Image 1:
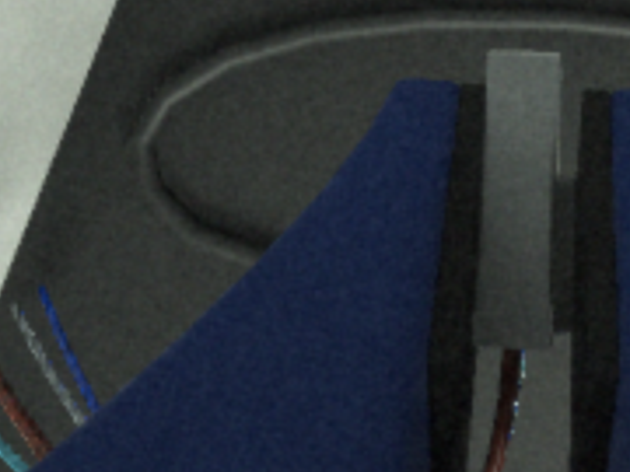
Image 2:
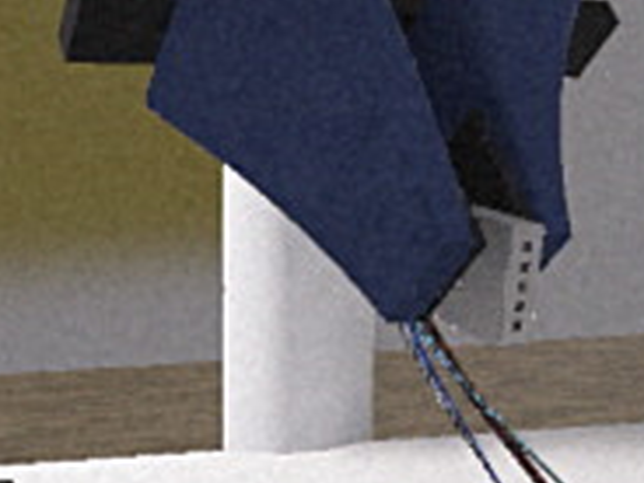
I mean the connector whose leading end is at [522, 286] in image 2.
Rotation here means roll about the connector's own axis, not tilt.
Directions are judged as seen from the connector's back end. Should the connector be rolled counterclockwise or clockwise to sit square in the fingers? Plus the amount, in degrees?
3° clockwise
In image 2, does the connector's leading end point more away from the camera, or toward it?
Toward
